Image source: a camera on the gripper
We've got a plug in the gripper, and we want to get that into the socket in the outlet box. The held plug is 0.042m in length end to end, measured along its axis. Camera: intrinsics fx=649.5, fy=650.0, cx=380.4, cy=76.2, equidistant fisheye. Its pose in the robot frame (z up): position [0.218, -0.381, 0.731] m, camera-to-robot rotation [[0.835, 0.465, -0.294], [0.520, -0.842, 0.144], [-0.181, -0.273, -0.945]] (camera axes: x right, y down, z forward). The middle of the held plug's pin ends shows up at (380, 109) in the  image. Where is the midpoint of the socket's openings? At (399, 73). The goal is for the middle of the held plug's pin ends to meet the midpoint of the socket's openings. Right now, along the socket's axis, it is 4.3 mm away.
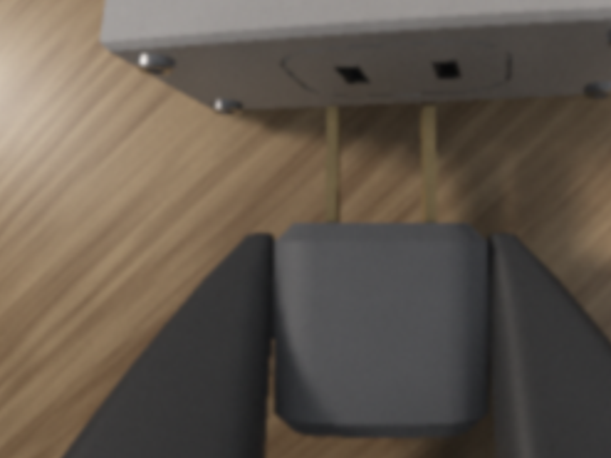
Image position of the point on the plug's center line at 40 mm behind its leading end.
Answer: (380, 407)
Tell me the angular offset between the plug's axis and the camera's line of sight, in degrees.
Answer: 77°
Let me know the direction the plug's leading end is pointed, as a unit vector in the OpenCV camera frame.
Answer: [0.00, -0.96, 0.28]
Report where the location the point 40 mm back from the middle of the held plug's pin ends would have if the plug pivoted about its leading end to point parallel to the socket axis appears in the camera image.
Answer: (380, 407)
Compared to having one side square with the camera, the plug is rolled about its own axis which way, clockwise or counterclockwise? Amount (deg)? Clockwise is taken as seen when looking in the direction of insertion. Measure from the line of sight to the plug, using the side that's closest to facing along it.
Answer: 0°
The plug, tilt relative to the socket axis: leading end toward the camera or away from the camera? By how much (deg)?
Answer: 0°
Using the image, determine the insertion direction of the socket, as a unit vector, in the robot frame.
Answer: [-0.53, 0.85, 0.00]
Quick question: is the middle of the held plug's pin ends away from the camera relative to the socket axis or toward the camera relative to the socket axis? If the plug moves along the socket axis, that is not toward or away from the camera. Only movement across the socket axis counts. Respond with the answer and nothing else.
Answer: Away
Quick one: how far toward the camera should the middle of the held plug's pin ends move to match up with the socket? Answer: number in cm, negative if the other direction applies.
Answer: 0.28
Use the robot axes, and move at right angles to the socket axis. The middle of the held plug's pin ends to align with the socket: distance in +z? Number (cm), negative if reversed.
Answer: 0.24
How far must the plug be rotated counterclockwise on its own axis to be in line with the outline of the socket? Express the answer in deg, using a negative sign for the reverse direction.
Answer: 10
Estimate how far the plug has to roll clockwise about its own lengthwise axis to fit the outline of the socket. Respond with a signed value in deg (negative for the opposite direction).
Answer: -10
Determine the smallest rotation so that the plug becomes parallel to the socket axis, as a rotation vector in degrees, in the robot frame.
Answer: [0, 0, 0]
